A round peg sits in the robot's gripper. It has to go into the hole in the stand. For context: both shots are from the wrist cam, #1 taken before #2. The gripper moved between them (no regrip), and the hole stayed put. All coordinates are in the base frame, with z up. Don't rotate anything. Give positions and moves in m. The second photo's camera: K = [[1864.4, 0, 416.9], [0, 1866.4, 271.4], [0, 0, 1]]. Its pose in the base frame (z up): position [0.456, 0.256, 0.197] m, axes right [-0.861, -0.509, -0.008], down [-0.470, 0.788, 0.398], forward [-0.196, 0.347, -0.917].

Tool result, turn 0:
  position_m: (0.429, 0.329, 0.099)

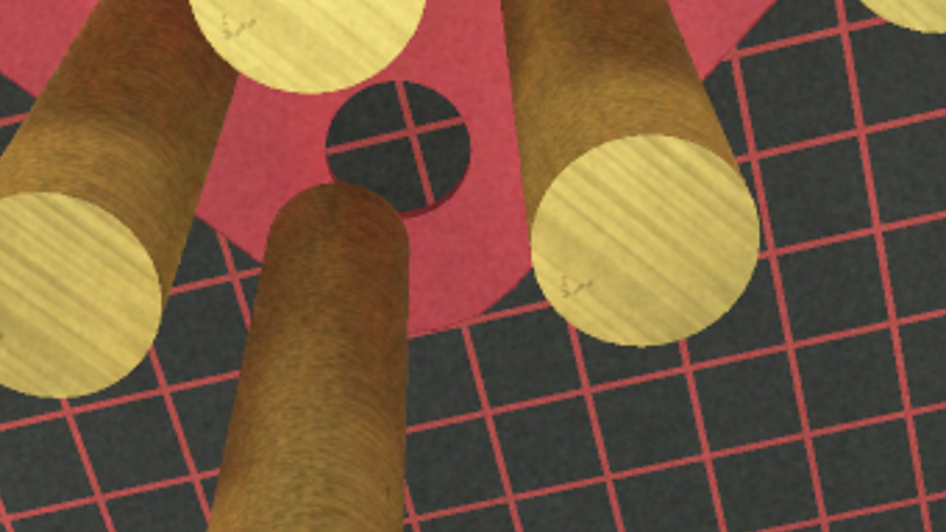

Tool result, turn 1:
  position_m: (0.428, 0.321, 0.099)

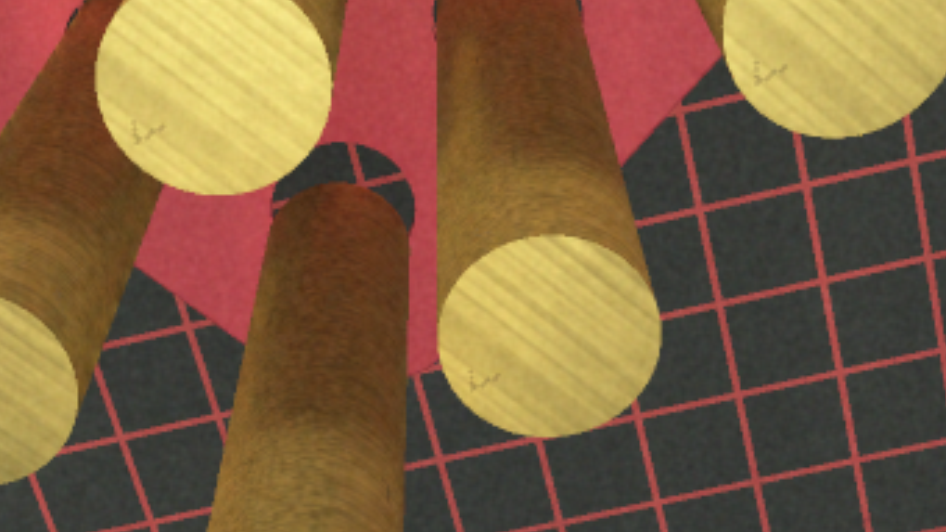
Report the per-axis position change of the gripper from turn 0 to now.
(-0.001, -0.008, 0.000)
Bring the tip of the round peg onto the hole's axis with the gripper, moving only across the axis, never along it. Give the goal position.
(0.428, 0.321, 0.099)
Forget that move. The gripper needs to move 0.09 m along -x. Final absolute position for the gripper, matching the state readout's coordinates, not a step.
(0.338, 0.321, 0.099)
